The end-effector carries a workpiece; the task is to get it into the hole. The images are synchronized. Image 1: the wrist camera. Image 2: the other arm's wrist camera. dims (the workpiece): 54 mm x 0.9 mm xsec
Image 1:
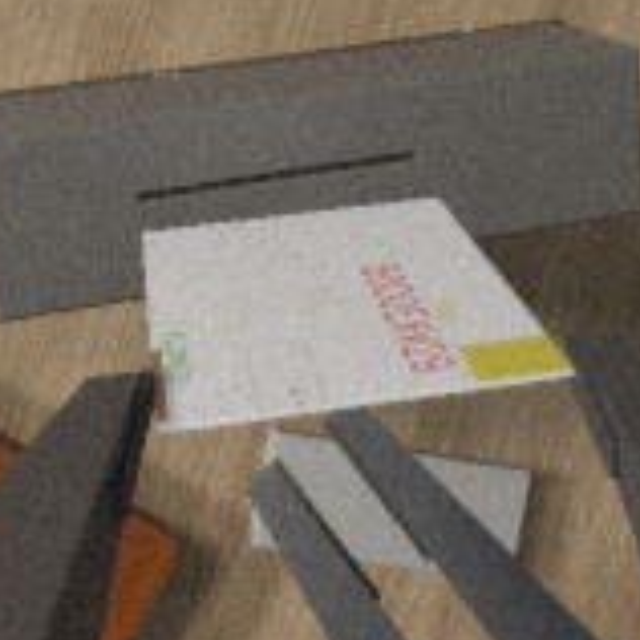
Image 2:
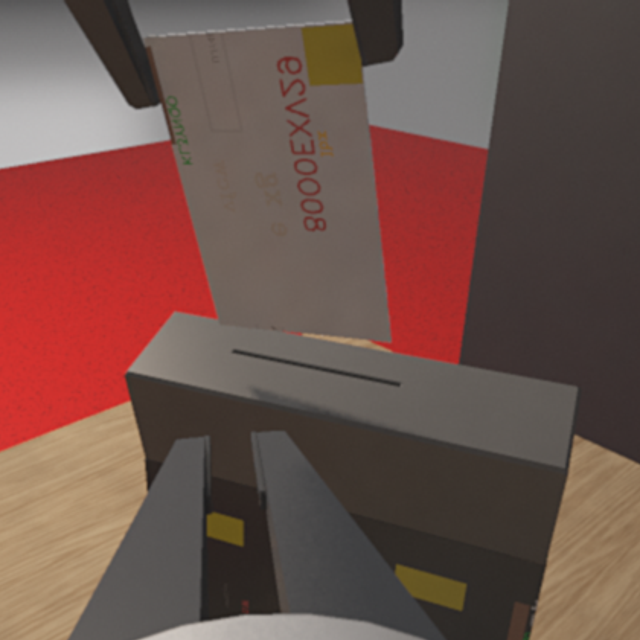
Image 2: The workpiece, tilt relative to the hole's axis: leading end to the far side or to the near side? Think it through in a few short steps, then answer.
Leading end at (301, 332)
50 mm back along its center line: (271, 175)
If it were straight, that would be at (291, 176)
The difference has a component of 3.2 px to the far side
At about 1.8 px/mm, that's 3.2 / 1.8 = 1.8 mm
Its tail end leans asin(1.8 / 50) = 2° that way, so its leading end points to the near side
Final answer: near side
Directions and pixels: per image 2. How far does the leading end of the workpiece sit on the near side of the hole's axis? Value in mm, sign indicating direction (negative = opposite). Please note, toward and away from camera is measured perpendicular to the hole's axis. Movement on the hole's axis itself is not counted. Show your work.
Image 2: leading end at (301, 332), hole at (313, 367)
Image 1: leading end at (292, 216), hole at (281, 176)
Let g be the gap along the axis, d the offset away from image 2's camera, and s the offset to the right in image 2
s ≈ -3.1 mm
In image 2 it looks 10.2 mm out along the axis: 0.76 g + 0.65 d + 0.01 s = 10.2
In image 1 it looks 6.7 mm out along the axis: 0.31 g - 0.92 d + 0.23 s = 6.7
Solving: g = 15.8 mm, d = -2.7 mm
Final answer: 2.7
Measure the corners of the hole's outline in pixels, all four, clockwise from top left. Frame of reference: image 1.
(143, 194), (411, 153), (412, 159), (144, 201)
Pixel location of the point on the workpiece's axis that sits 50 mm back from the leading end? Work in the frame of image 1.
(331, 308)
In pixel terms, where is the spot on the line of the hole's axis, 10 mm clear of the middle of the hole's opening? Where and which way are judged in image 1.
(293, 188)
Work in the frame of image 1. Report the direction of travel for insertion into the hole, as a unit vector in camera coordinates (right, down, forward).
[-0.30, -0.25, 0.92]
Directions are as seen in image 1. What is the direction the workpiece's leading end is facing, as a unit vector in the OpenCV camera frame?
[-0.19, -0.27, 0.94]
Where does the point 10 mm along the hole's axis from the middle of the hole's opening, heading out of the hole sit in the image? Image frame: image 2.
(312, 341)
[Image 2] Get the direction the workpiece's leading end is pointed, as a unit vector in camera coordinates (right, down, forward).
[0.18, 0.78, 0.60]
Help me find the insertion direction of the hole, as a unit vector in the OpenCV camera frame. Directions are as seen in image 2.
[0.08, 0.77, 0.63]
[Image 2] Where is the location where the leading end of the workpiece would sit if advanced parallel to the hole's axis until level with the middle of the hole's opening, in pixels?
(304, 373)
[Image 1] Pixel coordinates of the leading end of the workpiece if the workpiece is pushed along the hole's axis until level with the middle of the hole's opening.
(274, 196)
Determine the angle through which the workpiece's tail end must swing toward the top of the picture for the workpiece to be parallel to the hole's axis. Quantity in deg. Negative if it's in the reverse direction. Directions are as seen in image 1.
1
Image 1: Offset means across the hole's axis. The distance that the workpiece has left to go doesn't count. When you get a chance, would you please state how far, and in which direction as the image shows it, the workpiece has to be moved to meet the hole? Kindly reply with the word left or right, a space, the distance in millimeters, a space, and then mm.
right 1.5 mm
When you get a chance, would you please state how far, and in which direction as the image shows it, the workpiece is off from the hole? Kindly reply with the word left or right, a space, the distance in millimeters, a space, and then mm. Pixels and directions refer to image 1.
left 1.5 mm
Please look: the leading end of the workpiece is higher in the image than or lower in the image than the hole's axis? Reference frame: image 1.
lower
